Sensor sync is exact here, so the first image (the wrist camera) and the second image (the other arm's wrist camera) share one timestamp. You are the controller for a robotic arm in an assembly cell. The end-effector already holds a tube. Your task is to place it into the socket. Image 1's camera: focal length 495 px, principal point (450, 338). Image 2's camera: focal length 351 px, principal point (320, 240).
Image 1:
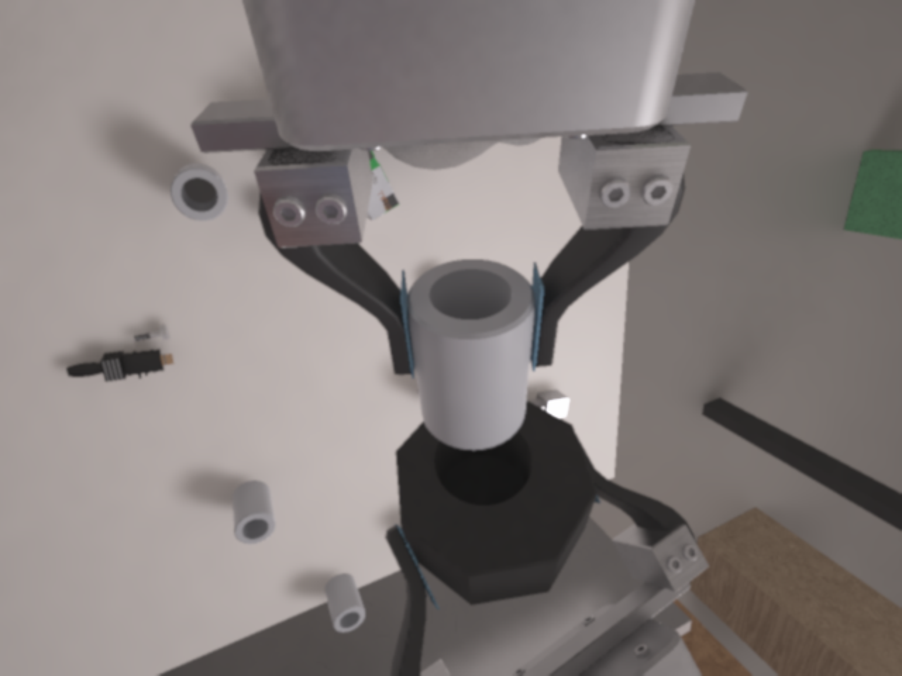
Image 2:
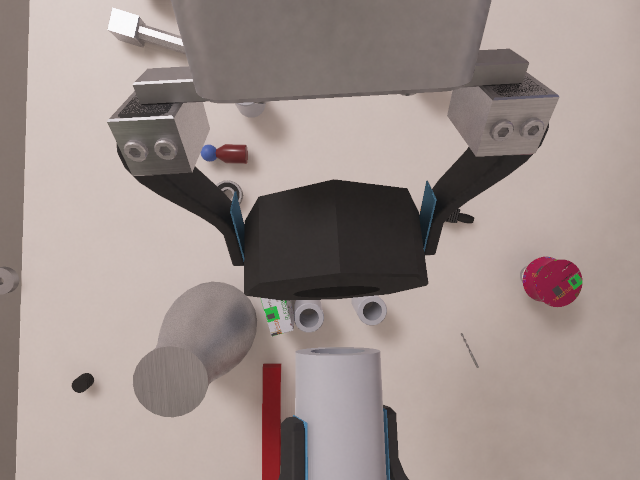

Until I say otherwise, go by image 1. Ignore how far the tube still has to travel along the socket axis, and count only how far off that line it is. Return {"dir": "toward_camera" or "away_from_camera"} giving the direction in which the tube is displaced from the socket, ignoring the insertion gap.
{"dir": "away_from_camera"}
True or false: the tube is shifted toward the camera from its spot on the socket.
False
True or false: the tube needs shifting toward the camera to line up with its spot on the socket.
True
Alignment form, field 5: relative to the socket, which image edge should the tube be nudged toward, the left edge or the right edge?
Right edge
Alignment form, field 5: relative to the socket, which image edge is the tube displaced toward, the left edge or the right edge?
Left edge
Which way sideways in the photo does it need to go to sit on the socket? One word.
right
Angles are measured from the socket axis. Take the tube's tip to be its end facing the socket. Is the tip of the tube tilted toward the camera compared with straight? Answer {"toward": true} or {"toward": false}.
{"toward": true}
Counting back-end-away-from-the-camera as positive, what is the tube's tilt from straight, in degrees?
4 degrees
